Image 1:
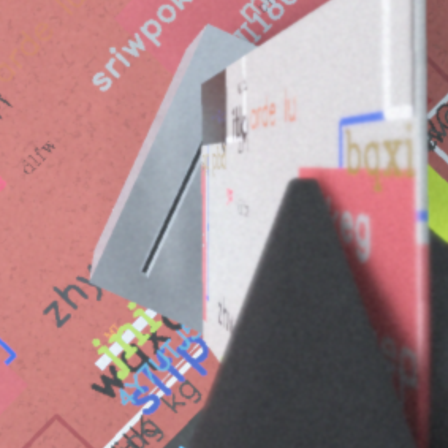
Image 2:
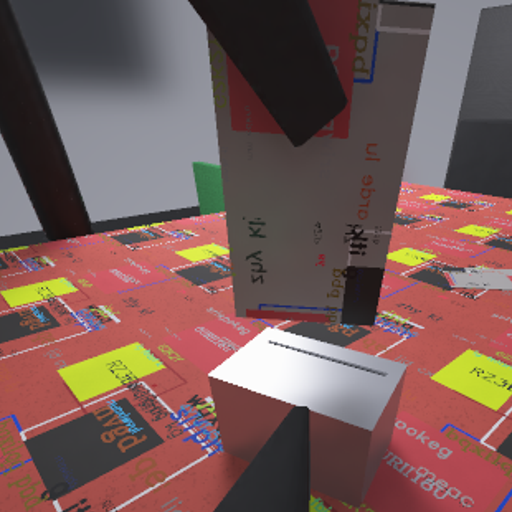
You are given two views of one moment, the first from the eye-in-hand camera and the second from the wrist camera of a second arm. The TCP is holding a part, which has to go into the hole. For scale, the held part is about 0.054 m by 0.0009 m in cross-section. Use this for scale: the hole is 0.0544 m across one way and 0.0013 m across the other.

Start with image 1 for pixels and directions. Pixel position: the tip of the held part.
(204, 211)
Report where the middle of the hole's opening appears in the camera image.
(191, 170)
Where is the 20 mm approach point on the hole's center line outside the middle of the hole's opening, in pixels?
(203, 175)
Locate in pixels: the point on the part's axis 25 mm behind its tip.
(232, 222)
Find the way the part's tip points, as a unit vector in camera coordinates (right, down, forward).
[-0.06, 0.00, 1.00]
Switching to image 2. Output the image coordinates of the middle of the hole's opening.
(323, 357)
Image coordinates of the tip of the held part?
(305, 321)
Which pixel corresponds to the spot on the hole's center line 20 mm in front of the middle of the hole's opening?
(325, 313)
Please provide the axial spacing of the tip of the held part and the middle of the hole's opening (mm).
16.7
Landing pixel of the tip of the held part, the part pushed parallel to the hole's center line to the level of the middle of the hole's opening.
(305, 357)
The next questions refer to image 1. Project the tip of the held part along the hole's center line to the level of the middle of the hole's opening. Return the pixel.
(194, 203)
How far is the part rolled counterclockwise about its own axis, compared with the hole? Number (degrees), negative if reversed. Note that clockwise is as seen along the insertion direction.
24.9
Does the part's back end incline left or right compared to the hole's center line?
right
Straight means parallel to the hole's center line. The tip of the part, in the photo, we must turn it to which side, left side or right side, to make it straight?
right
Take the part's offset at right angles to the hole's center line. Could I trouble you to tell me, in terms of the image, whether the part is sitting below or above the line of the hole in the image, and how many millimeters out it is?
Below, 7.9 mm
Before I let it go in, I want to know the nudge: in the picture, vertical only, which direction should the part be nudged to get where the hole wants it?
Up
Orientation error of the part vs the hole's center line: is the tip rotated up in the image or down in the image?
down
